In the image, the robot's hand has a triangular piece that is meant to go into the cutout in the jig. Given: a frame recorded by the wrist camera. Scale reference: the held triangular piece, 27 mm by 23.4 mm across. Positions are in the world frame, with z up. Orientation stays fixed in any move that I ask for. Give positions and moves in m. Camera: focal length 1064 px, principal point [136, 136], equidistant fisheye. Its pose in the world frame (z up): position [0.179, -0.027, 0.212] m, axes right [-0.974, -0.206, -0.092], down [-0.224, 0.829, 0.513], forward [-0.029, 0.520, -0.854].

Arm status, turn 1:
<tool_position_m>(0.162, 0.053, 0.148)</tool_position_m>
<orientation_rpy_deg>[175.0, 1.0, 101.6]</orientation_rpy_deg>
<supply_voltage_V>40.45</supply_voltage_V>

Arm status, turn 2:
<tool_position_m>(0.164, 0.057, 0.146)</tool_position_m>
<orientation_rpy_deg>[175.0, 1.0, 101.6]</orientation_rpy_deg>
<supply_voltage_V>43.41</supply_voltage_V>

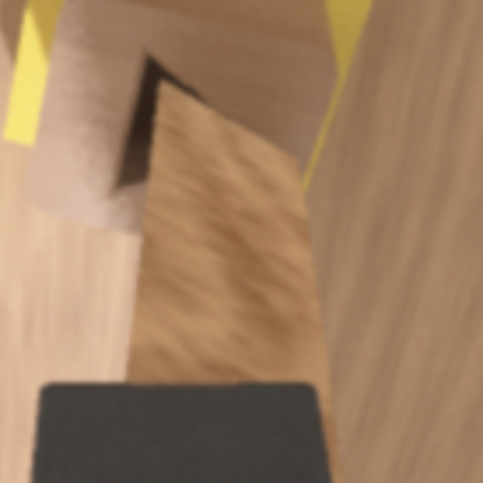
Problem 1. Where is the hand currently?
(0.164, 0.057, 0.146)
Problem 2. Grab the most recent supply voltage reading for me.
43.41 V
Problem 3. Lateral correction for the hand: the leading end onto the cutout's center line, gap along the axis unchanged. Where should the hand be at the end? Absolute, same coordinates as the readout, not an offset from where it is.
(0.169, 0.057, 0.146)
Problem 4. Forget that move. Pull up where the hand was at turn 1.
(0.162, 0.053, 0.148)
